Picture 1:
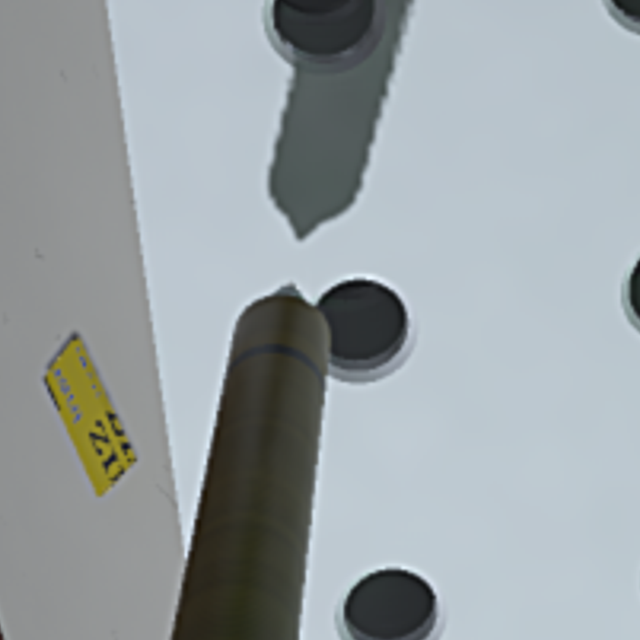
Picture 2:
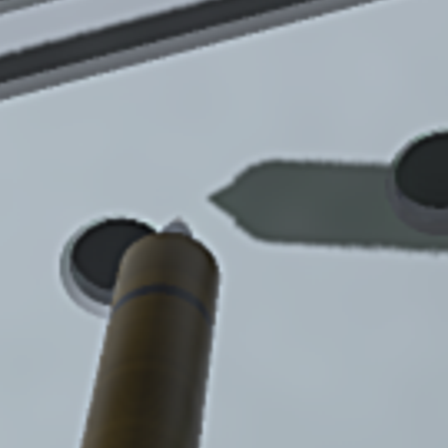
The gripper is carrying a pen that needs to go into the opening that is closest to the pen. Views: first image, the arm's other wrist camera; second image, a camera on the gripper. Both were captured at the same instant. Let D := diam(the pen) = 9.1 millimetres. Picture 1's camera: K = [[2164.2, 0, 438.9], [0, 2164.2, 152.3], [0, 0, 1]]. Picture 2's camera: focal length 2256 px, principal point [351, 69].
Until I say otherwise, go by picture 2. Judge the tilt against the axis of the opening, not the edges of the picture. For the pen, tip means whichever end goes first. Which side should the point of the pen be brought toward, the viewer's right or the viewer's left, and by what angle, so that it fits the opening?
The viewer's left, 5°
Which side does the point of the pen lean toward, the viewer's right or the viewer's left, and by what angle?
The viewer's right, 5°
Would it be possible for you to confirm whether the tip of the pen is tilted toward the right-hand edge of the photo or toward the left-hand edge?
It is tilted toward the right-hand edge.
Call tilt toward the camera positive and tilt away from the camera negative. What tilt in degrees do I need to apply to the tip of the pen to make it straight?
+5°
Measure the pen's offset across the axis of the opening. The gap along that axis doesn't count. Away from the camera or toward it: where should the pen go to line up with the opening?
Away from it
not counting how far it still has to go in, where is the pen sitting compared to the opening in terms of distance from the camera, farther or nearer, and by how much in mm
nearer, 8 mm
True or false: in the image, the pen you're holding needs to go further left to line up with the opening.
True
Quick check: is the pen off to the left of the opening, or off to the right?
It's off to the right.
